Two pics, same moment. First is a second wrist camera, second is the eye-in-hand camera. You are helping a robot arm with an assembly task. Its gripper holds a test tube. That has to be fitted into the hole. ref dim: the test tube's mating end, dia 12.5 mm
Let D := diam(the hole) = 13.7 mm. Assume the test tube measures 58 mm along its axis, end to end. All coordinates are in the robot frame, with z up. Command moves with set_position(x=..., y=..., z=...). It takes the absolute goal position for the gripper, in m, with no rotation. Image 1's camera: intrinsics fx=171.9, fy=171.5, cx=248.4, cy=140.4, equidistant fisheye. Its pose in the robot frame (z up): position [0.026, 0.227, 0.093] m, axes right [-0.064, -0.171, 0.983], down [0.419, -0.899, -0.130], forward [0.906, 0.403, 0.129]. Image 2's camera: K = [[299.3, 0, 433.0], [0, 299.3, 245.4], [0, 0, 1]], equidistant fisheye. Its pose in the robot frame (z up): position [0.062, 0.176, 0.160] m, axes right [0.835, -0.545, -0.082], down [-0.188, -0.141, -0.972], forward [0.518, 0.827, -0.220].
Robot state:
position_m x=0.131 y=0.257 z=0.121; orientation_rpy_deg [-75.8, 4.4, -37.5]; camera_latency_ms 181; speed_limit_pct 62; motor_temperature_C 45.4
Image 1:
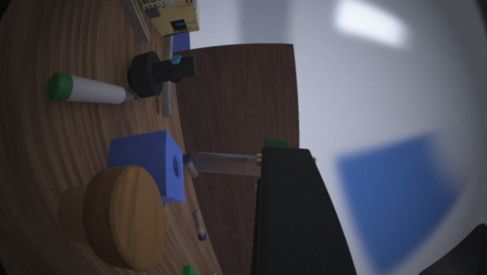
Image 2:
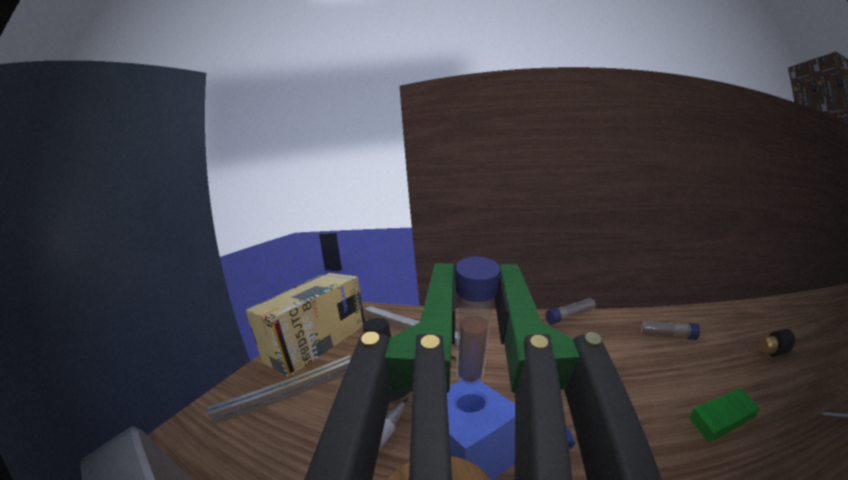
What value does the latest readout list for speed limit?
62%
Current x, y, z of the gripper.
x=0.131 y=0.257 z=0.121
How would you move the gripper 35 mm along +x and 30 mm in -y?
set_position(x=0.166, y=0.227, z=0.121)
